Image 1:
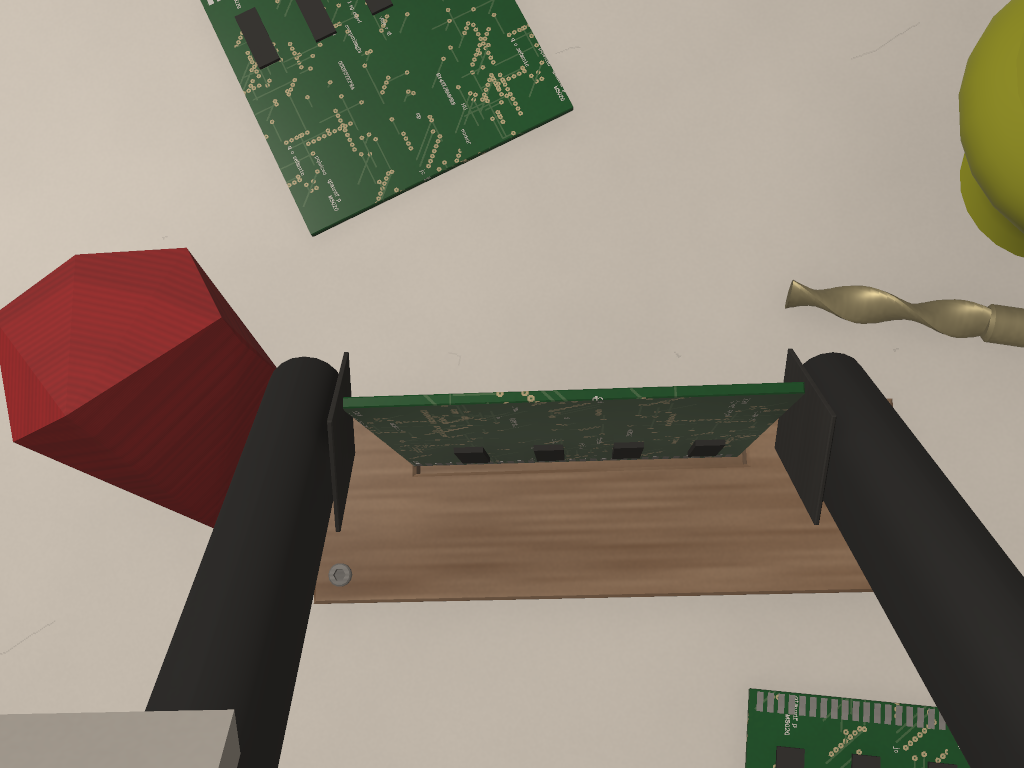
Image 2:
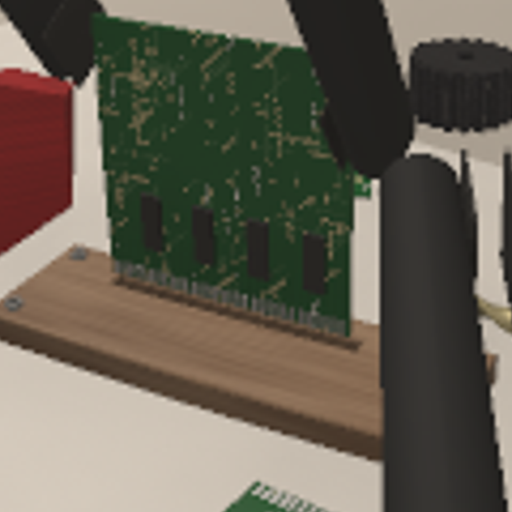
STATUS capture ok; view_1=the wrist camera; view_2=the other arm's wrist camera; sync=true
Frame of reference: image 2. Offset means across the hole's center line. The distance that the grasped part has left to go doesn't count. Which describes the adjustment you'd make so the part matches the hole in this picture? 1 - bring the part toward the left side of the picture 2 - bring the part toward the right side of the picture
2
